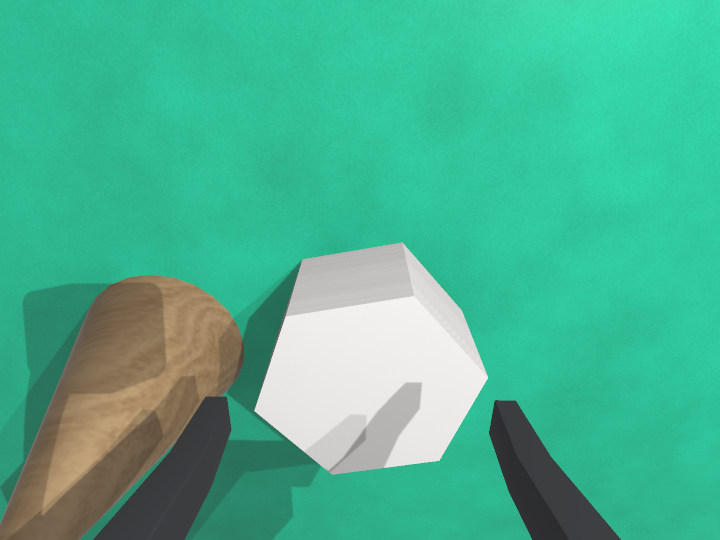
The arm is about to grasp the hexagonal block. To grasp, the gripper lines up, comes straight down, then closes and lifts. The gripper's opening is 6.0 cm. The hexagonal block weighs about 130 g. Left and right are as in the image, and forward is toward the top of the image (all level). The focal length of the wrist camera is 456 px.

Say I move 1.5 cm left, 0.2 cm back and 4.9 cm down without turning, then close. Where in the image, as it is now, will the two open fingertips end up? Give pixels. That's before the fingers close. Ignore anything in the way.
[224, 312] and [407, 314]

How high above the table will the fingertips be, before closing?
2.5 cm

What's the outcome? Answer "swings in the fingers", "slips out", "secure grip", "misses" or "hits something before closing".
hits something before closing
